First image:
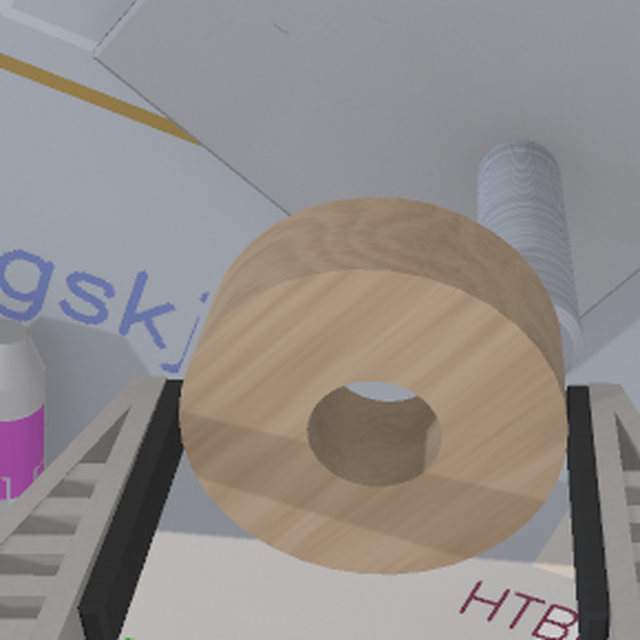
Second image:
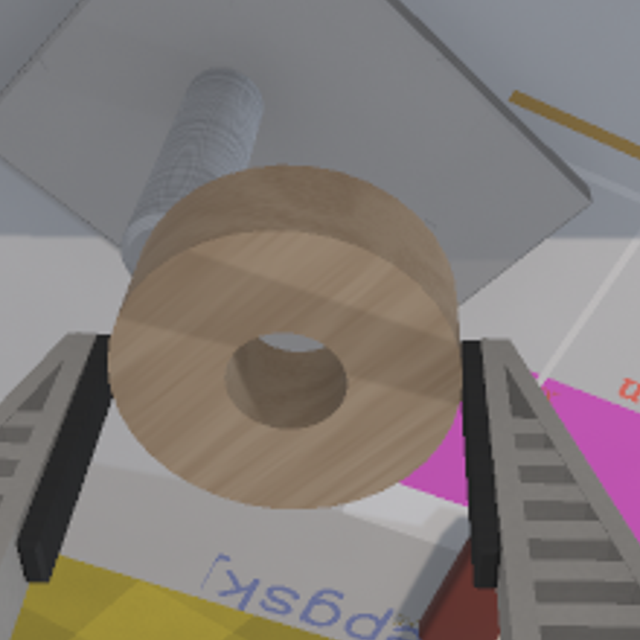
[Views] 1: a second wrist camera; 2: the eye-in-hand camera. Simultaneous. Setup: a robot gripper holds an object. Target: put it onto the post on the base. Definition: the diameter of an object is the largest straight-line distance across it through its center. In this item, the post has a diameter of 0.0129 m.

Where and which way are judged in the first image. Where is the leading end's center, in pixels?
(386, 352)

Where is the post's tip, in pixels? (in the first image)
(531, 349)

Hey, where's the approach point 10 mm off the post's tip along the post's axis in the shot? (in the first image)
(534, 398)

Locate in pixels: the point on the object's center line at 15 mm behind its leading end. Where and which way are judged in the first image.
(375, 432)

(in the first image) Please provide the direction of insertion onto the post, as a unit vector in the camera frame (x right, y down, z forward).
[-0.02, -0.55, 0.84]

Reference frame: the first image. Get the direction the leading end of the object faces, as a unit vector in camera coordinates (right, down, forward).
[0.00, -0.56, 0.83]

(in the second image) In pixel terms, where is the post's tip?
(168, 260)

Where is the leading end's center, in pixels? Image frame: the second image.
(296, 307)

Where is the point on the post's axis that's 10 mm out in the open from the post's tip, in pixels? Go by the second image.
(152, 304)

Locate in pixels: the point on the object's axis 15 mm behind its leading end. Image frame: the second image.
(286, 380)

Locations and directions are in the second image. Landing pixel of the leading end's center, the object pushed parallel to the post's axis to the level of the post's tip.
(300, 283)

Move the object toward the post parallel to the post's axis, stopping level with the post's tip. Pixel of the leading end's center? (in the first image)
(389, 327)

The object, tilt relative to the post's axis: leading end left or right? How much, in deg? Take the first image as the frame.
Right, 1°

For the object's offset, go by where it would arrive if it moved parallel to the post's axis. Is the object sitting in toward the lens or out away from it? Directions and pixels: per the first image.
in

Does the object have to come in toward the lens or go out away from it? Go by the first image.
out
